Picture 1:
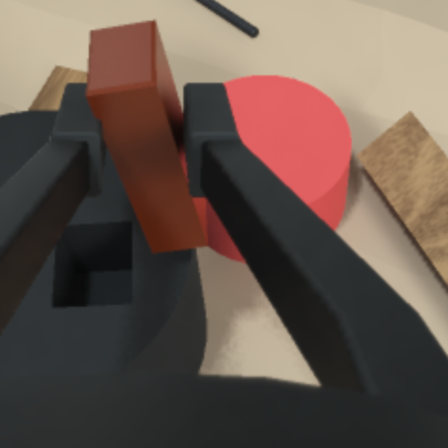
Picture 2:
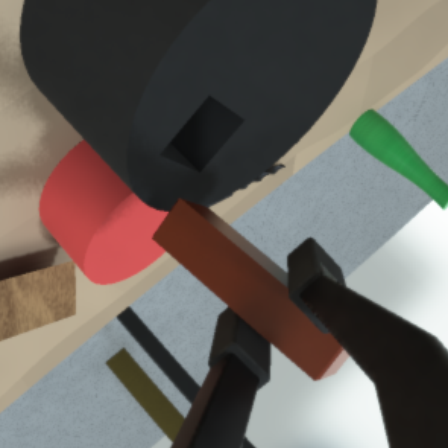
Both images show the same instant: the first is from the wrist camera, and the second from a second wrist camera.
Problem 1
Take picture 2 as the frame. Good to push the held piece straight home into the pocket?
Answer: Not yet. Swing the held piece's back end 5° to the left, pivoting on its tip. Move the held piece 19.9 mm to the right and 9.6 mm nearer to the camera. Then slide it straight in.
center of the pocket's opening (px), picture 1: (92, 263)
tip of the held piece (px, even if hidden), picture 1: (179, 220)
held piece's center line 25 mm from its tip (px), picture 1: (156, 156)
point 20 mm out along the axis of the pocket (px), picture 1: (76, 218)
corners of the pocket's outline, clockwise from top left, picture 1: (56, 225), (132, 220), (131, 303), (51, 307)
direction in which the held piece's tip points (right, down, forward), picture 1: [0.22, 0.65, 0.73]
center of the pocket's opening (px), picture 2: (204, 136)
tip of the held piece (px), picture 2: (179, 220)
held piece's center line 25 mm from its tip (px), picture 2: (248, 279)
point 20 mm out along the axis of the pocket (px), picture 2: (257, 186)
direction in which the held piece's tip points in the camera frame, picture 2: [-0.74, -0.61, 0.28]
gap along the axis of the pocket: 7.3 mm
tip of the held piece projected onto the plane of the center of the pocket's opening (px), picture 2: (162, 203)
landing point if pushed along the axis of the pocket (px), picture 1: (182, 237)
